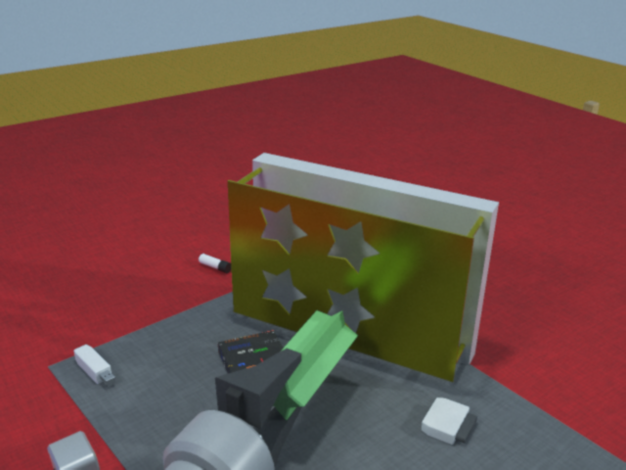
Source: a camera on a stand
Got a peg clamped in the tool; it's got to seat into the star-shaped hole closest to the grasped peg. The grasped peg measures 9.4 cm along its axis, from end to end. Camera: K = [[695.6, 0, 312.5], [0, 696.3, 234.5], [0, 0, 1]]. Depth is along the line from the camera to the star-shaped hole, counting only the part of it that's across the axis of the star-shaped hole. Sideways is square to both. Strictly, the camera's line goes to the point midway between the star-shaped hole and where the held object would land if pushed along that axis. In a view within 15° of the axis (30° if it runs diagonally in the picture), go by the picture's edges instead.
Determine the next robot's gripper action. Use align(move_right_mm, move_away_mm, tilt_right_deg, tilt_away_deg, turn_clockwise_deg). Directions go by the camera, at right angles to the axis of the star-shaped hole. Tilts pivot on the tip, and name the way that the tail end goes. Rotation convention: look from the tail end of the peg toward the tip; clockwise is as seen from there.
align(-1.5, -1.6, 0, 0, 0)
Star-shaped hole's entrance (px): (347, 309)
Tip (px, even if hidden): (335, 327)
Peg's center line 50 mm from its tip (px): (306, 362)
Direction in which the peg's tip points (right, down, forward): [0.45, -0.42, 0.79]
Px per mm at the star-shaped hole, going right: 1.2
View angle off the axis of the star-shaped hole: 40°
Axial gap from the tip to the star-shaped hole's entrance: 24.7 mm
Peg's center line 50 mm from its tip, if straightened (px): (306, 362)
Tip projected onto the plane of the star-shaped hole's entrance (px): (347, 312)
